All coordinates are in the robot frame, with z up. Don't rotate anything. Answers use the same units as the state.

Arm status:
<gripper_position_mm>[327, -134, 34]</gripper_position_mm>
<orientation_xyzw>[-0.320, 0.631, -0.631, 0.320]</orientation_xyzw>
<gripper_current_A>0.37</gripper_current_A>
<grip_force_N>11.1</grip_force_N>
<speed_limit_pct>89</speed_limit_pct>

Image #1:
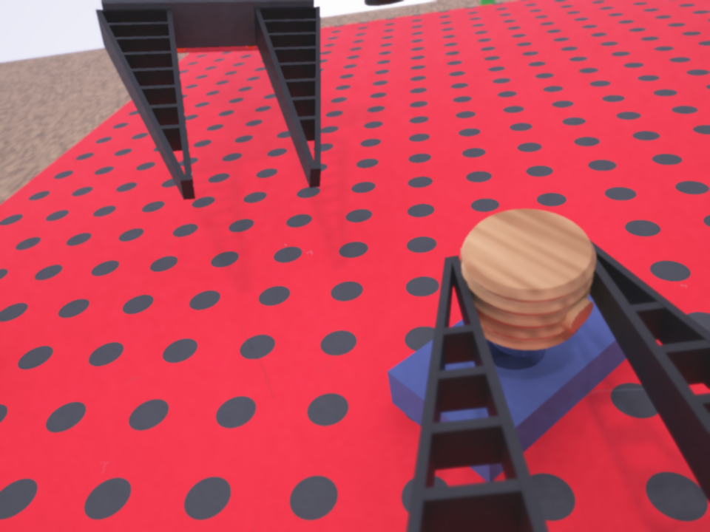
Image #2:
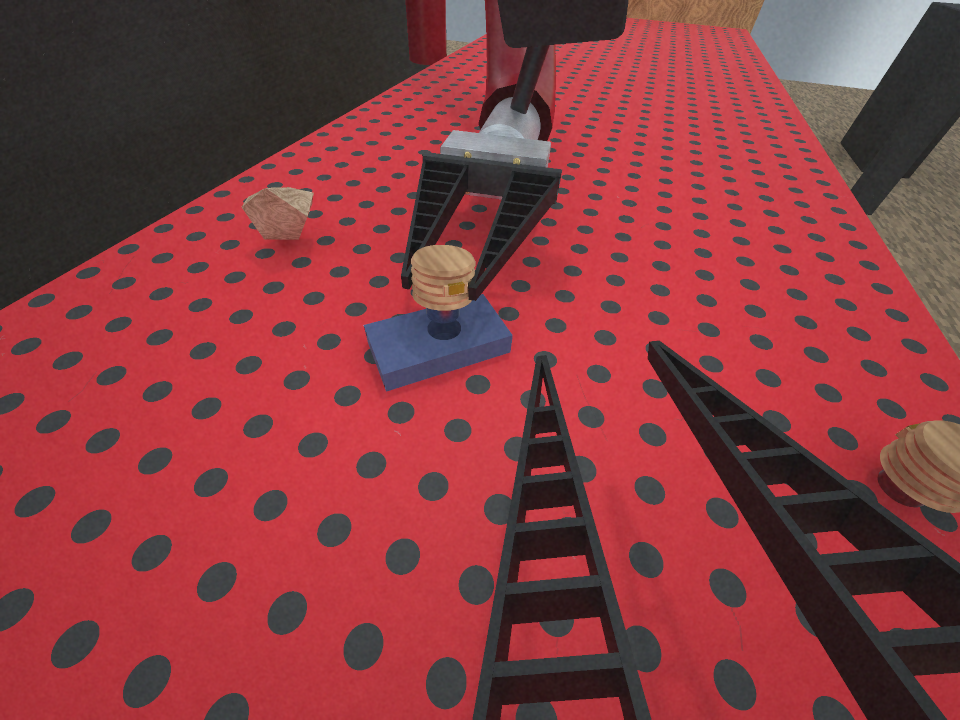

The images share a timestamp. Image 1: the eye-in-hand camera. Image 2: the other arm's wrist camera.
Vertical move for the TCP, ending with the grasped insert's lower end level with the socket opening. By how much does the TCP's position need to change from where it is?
[0, 0, -8]
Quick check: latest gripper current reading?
0.37 A
